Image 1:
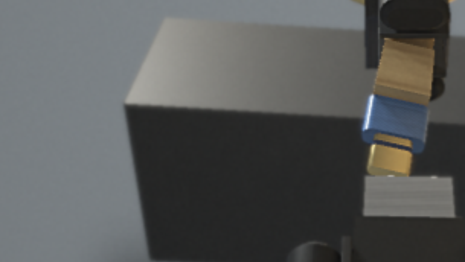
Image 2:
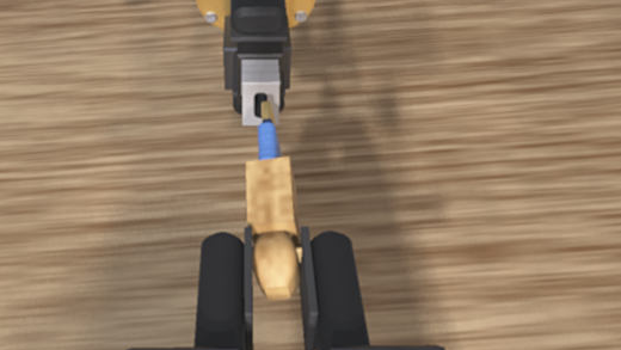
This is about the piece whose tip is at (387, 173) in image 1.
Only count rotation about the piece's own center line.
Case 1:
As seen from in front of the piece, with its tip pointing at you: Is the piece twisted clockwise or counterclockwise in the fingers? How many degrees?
clockwise, 10.0°

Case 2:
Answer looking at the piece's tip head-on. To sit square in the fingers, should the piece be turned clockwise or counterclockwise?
counterclockwise

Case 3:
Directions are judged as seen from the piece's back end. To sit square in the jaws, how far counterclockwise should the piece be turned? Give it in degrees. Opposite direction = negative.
-10.0

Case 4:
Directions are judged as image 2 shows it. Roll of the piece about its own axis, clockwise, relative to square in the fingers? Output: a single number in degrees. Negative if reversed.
-10.0
